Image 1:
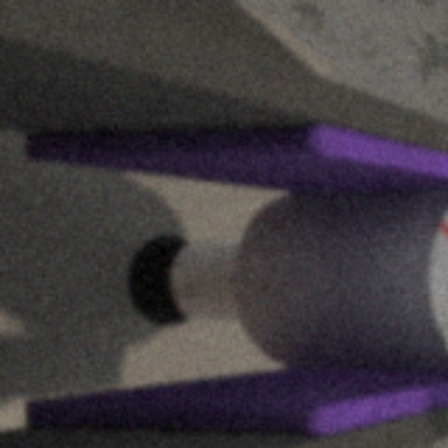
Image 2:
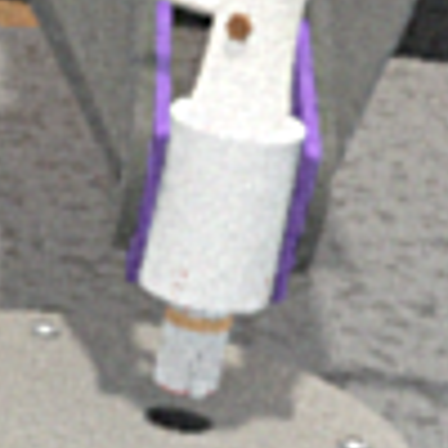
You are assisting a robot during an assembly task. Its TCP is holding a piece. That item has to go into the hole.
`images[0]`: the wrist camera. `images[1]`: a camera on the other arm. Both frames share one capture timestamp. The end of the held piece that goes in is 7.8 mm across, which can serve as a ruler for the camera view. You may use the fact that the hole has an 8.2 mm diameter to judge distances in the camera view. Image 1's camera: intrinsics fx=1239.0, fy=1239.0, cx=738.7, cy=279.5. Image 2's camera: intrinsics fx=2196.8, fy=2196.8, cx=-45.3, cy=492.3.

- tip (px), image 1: [203, 280]
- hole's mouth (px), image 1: [168, 280]
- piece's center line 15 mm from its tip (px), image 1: [323, 280]
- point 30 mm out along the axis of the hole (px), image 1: [408, 280]
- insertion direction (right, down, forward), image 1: [-0.89, 0.00, 0.46]
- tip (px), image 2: [185, 383]
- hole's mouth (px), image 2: [178, 420]
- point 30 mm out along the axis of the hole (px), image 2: [223, 185]
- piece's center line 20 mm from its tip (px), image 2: [215, 228]
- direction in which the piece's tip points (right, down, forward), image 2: [-0.14, 0.89, 0.43]
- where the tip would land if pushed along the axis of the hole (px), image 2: [178, 419]
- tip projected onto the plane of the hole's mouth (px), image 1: [168, 280]

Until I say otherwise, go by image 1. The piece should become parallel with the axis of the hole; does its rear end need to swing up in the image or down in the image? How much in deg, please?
0°

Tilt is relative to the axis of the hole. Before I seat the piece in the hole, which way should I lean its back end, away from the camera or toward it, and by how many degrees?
Toward the camera, by 2 degrees.

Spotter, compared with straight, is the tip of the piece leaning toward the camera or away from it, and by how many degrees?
Toward the camera, 2°
